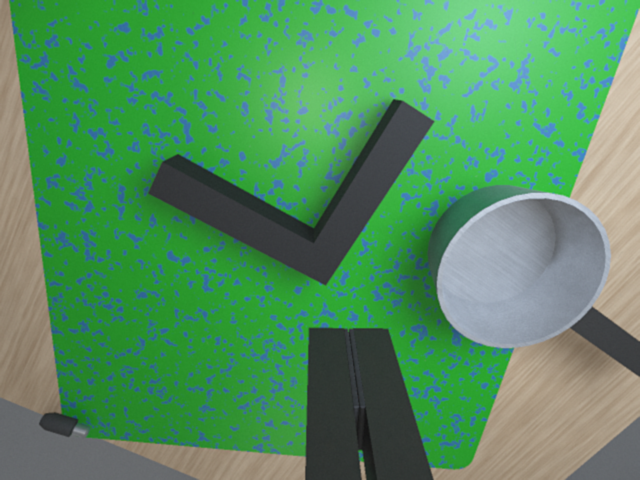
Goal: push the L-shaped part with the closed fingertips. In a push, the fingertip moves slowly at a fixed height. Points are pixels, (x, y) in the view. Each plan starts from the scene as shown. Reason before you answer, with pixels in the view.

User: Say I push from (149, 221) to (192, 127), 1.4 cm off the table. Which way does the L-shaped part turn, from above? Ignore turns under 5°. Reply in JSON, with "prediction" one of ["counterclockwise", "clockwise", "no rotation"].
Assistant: Center of mass: (302, 202)
Looking along the push, its line passes 9.2 cm left of the center of mass.
Pushing on the left turns it clockwise.
Answer: {"prediction": "clockwise"}

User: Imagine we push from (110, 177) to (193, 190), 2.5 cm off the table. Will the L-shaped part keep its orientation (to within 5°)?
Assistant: Center of mass: (302, 202)
Looking along the push, its line passes 0.2 cm right of the center of mass.
That leaves almost no lever to turn it.
Answer: Yes
